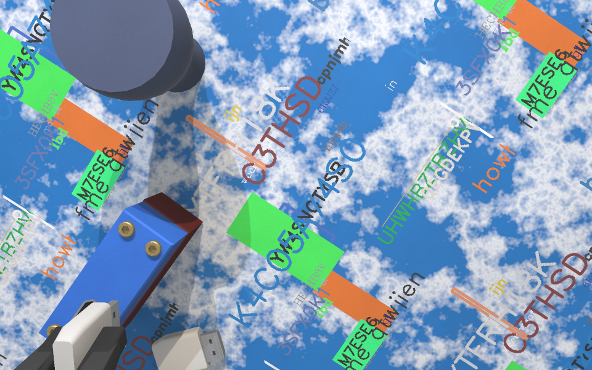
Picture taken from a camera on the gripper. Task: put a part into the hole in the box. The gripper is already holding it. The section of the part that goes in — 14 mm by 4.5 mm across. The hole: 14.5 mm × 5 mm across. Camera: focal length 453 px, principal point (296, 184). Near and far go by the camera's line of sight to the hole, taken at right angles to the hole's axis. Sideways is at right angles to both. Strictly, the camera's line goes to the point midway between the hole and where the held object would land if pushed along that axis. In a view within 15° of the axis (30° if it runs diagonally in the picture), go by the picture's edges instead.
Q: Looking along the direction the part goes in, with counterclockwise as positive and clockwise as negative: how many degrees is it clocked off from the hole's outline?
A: 36°
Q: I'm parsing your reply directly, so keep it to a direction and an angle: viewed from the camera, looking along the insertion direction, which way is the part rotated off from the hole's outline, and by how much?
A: counterclockwise 36°
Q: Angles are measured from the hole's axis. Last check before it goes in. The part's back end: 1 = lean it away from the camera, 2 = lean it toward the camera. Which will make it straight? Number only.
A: 2
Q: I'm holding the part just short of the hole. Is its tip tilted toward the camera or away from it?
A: Toward the camera.
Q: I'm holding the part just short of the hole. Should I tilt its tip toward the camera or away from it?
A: Away from the camera.
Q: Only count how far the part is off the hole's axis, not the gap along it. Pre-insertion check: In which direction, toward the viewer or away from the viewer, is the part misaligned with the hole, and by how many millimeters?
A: Toward the viewer, 13 mm
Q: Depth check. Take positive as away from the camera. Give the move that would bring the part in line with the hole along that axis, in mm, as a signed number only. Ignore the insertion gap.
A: +13
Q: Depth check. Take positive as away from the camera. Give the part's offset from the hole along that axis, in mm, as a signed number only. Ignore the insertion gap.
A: -13
